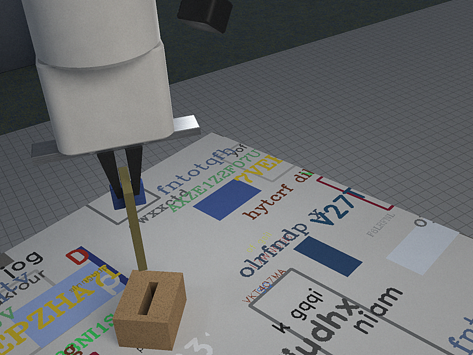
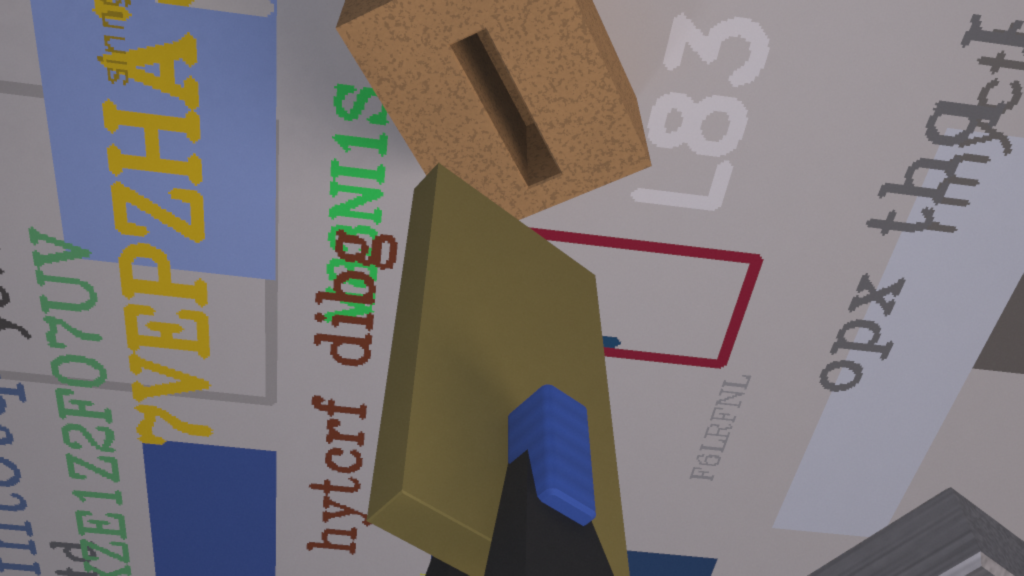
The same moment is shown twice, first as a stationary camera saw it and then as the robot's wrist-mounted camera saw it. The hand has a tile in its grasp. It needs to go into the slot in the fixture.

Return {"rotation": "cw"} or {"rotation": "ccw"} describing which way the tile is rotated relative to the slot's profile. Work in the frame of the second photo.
{"rotation": "ccw"}
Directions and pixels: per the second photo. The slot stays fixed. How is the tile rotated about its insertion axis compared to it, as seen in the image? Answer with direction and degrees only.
counterclockwise 24 degrees
